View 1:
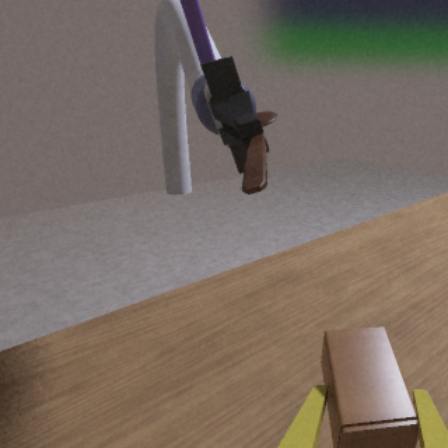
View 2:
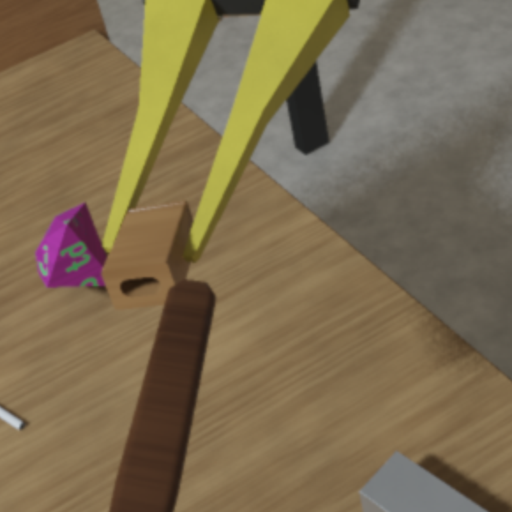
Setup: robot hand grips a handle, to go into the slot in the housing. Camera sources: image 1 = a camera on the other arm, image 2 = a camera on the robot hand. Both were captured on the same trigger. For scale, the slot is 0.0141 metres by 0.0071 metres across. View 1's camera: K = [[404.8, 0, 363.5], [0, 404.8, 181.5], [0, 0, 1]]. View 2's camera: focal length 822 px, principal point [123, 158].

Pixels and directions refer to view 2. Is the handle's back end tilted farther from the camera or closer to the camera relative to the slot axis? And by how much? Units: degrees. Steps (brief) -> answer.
Leading end at [194, 284]
50 mm back along its center line: [154, 455]
If it were straight, that would be at [151, 451]
The difference has a component of 3.3 px farther from the camera
At about 3.8 px/mm, that's 3.3 / 3.8 = 0.9 mm
Its back end leans asin(0.9 / 50) = 1° that way, so its leading end points closer to the camera
=> farther, 1°
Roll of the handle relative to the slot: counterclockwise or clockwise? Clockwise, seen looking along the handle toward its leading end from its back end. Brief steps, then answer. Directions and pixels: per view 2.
Across its leading end, its midline runs from [180, 282] to [208, 286]
Matched to the slot, that would run from [180, 286] to [208, 283]
So it's rolled about 18° clockwise
=> clockwise
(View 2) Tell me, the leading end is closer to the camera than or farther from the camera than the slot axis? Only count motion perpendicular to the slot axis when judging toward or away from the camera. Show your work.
View 2: leading end at [194, 284], slot at [140, 287]
View 1: leading end at [254, 190], slot at [353, 345]
Let g be the gap along the axis, d the offset away from view 2's camera, and s the offset to the right in view 2
s ≈ 13.7 mm
In view 2 it looks -4.7 mm out along the axis: 0.63 g + 0.77 d - 0.03 s = -4.7
In view 1 it looks 71.8 mm out along the axis: 0.72 g - 0.67 d - 0.16 s = 71.8
Solving: g = 55.4 mm, d = -50.9 mm
=> closer
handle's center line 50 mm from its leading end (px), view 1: [256, 155]
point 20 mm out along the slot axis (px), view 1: [344, 309]
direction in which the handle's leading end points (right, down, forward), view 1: [0.22, 0.37, -0.90]
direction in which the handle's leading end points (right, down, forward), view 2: [0.22, -0.49, 0.84]
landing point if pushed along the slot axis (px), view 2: [224, 170]
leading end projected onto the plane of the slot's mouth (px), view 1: [248, 262]
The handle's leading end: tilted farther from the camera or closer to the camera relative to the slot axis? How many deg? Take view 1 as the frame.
closer, 1°
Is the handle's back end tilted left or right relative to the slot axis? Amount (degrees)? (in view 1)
0°
